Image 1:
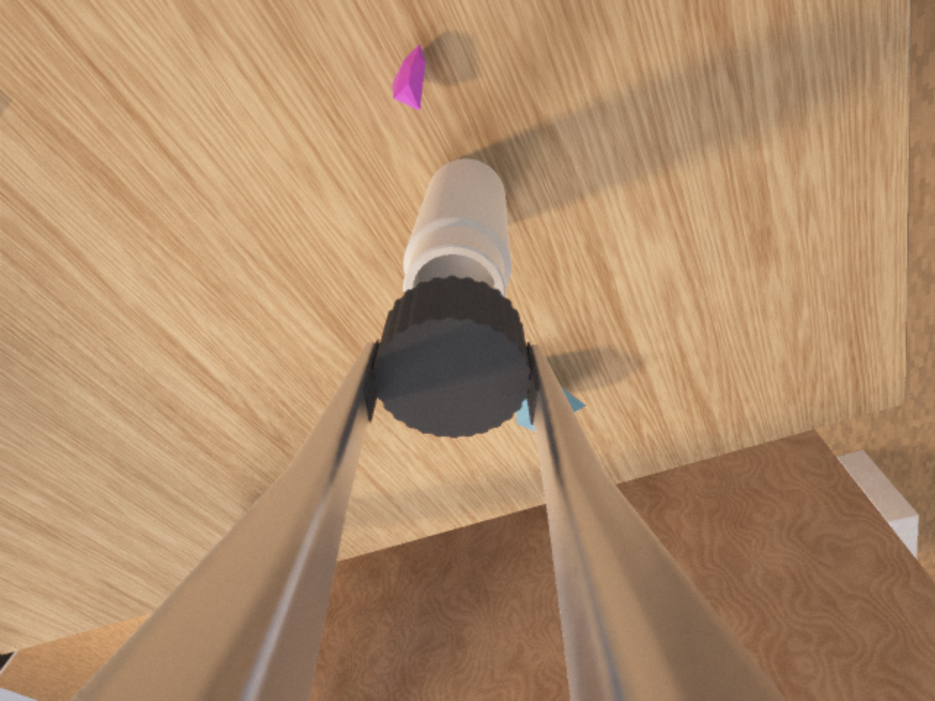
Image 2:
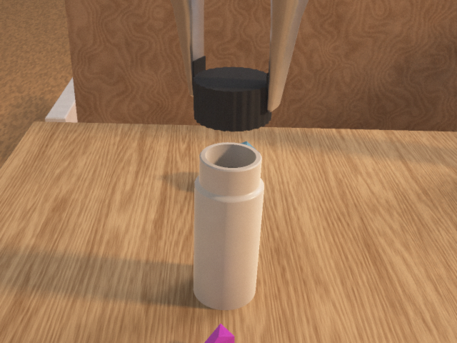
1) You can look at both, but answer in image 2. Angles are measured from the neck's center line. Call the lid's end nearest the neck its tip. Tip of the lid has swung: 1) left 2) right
2

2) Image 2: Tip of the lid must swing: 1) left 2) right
1

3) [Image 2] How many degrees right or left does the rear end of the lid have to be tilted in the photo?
2° right.

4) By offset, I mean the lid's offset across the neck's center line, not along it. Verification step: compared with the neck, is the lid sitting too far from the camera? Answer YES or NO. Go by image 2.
YES
